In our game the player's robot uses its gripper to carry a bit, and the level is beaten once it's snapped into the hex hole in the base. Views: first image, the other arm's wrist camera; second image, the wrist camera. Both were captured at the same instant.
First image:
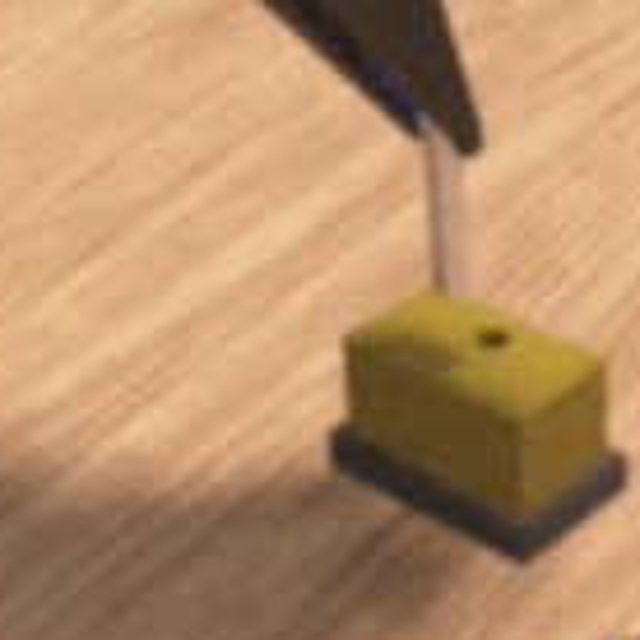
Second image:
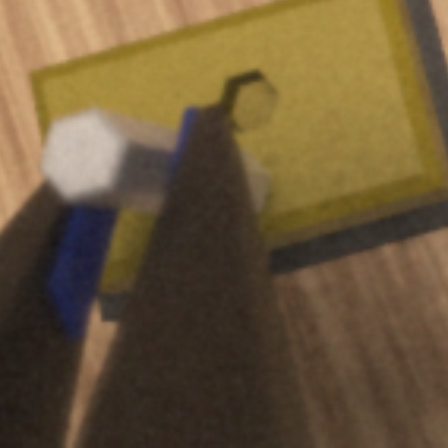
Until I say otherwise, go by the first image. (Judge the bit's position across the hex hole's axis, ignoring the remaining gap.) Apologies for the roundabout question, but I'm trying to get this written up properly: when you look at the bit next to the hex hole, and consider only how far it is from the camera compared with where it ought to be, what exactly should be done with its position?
Move it farther from the camera
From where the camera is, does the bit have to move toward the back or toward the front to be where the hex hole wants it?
back
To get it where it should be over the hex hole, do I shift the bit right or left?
right
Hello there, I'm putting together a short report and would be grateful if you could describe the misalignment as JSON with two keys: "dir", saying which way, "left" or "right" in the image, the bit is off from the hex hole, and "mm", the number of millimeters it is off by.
{"dir": "left", "mm": 6.2}
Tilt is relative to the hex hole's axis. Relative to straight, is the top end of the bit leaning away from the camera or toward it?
It leans 2 degrees away from the camera.
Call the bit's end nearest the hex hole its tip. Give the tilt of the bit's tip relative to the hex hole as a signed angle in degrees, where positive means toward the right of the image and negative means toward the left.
+2°
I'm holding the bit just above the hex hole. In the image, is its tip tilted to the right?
Yes
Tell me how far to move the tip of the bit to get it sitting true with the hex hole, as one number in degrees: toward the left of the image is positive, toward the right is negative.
2°
